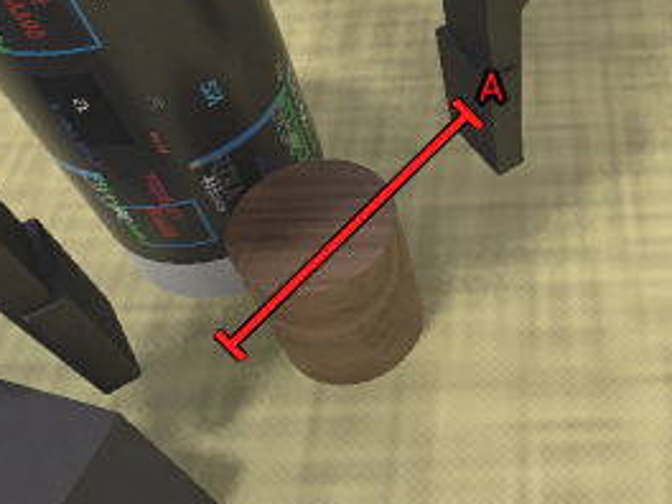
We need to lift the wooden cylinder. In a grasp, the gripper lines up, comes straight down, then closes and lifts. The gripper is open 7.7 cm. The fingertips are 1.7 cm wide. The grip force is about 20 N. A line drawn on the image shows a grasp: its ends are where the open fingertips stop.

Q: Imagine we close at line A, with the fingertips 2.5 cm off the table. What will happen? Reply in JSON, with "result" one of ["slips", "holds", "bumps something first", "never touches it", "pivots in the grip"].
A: {"result": "holds"}
